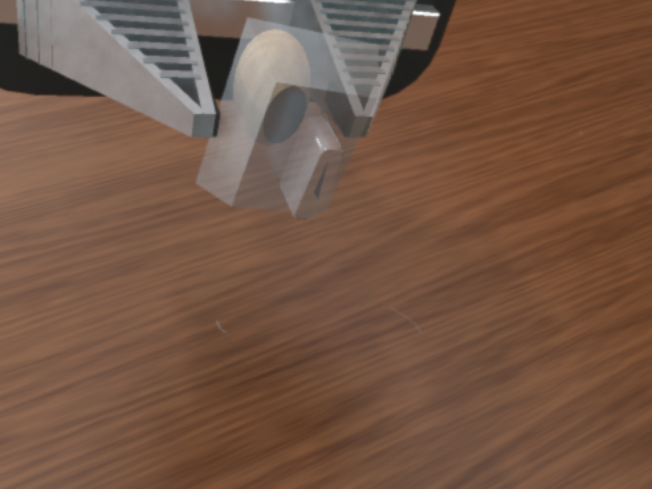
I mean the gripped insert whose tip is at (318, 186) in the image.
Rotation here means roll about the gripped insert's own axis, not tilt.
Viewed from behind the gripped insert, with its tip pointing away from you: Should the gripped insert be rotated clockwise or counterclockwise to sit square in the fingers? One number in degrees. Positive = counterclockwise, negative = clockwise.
-8
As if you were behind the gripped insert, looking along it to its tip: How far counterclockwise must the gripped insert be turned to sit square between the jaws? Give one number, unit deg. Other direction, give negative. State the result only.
-8
